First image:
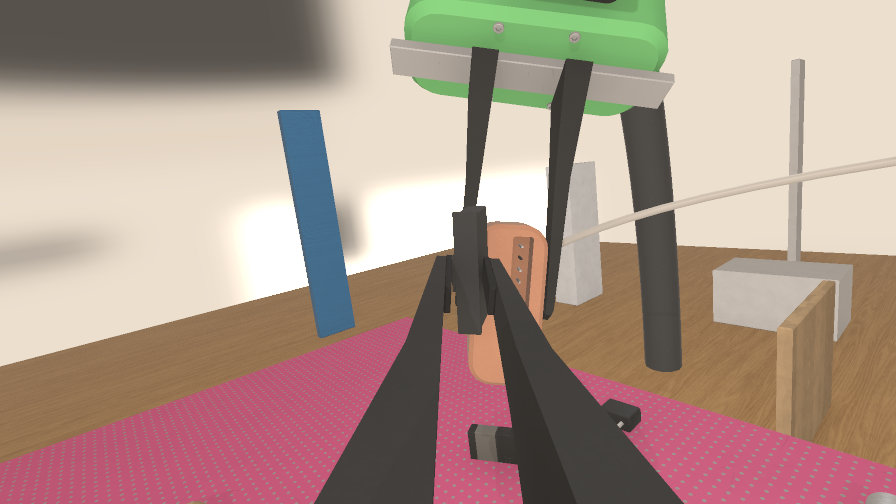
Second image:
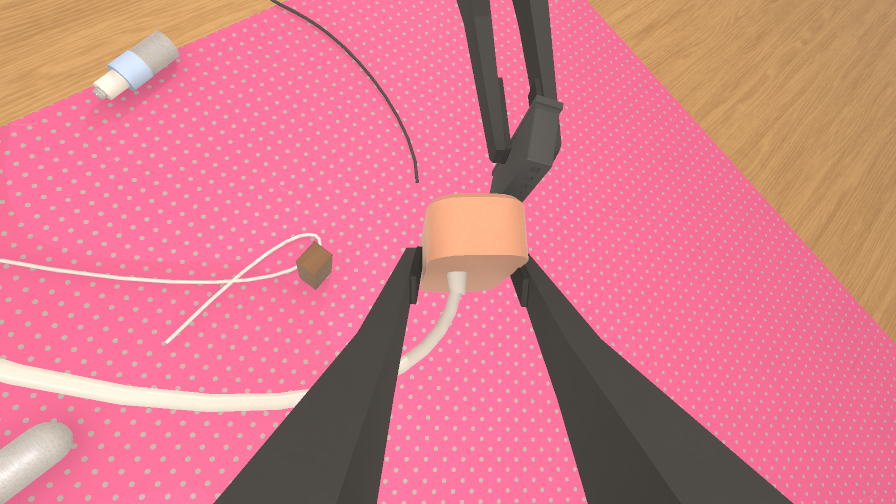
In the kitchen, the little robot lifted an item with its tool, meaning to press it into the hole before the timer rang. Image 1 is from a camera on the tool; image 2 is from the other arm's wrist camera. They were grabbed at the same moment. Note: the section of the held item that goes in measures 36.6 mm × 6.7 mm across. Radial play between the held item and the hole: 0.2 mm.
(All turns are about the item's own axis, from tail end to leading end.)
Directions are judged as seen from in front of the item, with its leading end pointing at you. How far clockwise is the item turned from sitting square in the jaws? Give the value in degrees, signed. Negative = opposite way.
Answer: 6

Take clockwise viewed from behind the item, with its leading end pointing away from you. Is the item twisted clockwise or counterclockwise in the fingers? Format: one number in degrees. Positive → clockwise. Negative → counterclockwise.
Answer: -6
